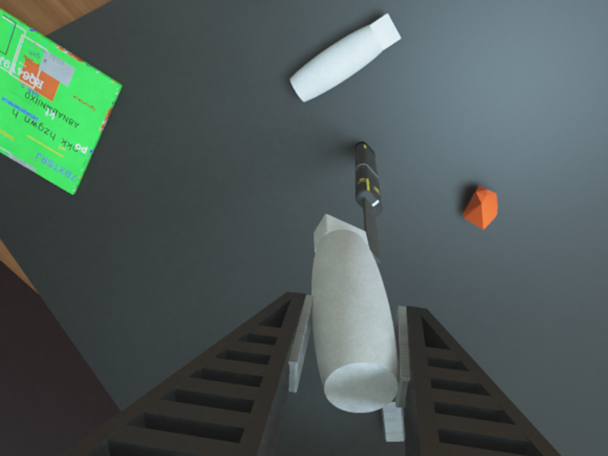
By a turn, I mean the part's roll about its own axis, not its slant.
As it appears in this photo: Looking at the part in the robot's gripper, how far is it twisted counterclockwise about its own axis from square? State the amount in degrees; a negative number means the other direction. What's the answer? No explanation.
-26

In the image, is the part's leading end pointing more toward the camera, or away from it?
away
